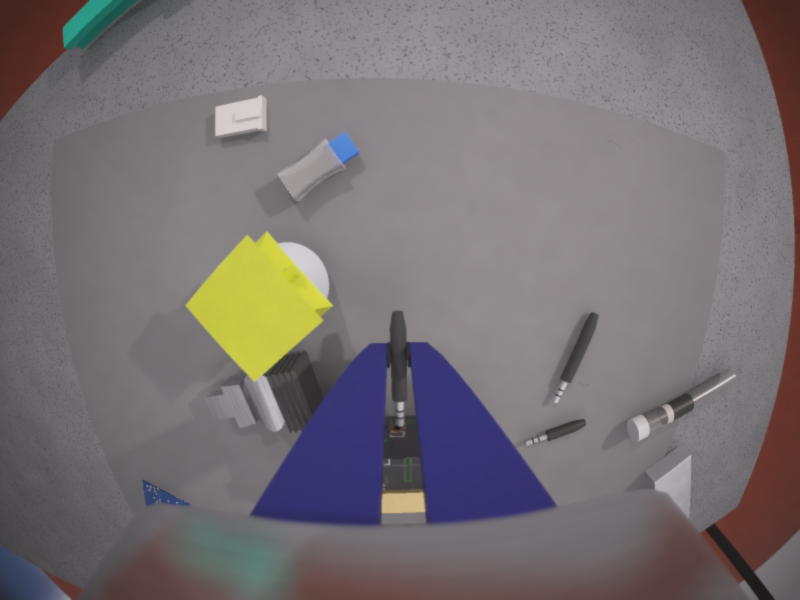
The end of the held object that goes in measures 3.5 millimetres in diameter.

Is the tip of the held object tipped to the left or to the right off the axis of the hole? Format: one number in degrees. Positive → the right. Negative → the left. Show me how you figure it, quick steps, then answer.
Tip at (400, 425)
50 mm back along its center line: (397, 319)
If it were straight, that would be at (397, 320)
The difference has a component of 0.5 px to the right
At about 2.49 px/mm, that's 0.5 / 2.49 = 0.2 mm
Its tail end leans asin(0.2 / 50) = 0° that way
Answer: 0
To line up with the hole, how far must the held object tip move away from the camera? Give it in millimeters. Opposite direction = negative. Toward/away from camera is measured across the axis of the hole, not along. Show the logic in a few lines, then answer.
Tip at (400, 425), hole at (396, 427)
Gap along the axis ≈ 4.3 mm
Pushed straight in, it lands at (400, 432)
Its miss has a component of 5.2 px nearer to the camera
Scale that way ≈ 1.21 px/mm
Offset = 5.2 / 1.21 = 4.3 mm
Answer: 4.3
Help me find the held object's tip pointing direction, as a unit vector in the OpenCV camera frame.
[0.02, 0.97, 0.24]
